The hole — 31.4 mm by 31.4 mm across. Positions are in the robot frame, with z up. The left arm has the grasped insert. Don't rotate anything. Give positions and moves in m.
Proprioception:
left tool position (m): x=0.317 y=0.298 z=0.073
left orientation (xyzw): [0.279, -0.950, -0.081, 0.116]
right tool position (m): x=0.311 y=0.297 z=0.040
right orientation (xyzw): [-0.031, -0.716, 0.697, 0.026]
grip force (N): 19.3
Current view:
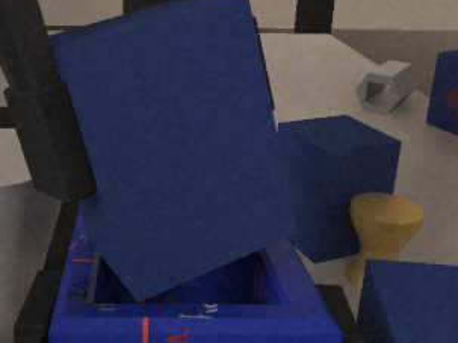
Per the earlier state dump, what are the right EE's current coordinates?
x=0.311 y=0.297 z=0.040
